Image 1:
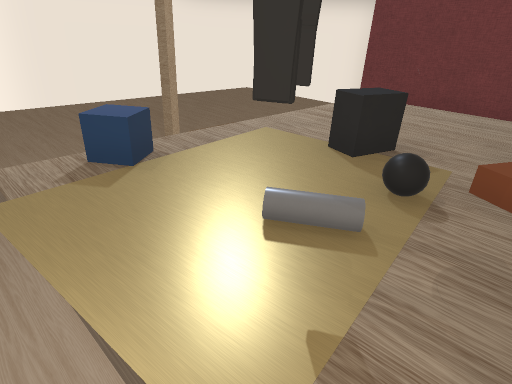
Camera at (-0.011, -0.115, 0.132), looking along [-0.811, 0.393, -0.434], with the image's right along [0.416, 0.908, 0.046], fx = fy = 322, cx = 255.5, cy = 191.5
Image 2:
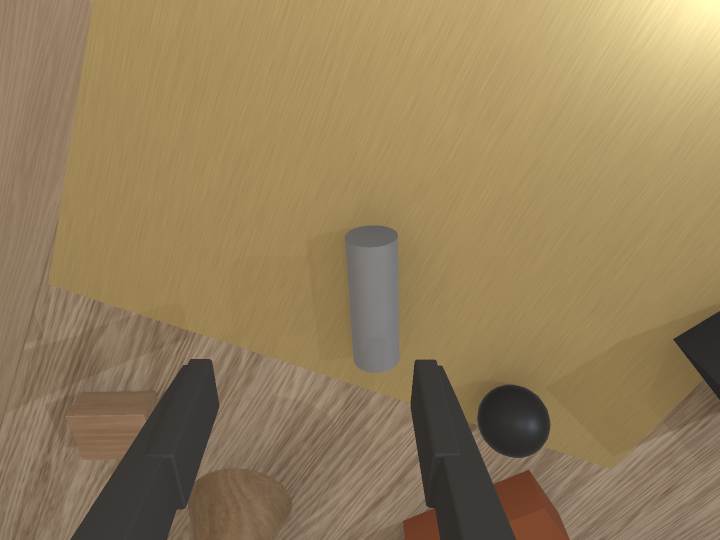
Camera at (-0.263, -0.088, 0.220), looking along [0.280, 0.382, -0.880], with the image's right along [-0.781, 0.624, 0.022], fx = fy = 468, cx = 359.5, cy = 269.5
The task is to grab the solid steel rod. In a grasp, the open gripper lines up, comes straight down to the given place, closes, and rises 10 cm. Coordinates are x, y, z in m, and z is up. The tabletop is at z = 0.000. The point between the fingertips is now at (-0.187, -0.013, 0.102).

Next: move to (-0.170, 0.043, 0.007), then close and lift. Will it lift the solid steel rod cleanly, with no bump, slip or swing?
Yes

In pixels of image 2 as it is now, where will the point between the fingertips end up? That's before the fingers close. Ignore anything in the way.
(367, 341)

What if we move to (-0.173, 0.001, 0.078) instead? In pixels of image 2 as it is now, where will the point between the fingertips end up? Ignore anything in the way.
(314, 378)
